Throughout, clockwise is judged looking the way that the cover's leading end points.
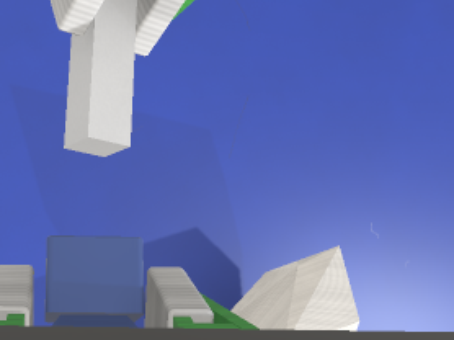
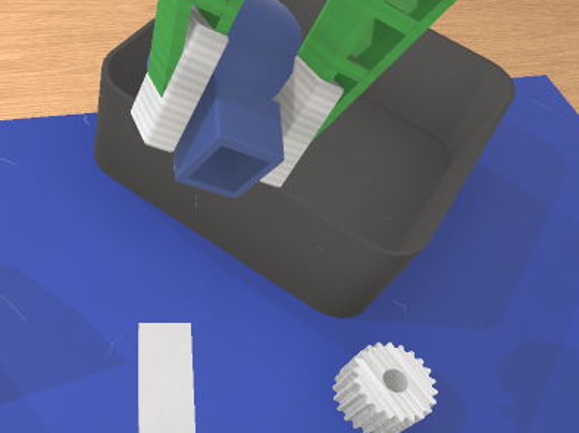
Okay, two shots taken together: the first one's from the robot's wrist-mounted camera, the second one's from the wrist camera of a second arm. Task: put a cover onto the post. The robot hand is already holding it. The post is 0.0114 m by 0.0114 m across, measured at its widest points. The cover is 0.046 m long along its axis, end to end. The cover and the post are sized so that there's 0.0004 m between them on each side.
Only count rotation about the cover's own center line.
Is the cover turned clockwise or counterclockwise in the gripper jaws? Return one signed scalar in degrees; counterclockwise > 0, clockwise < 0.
0
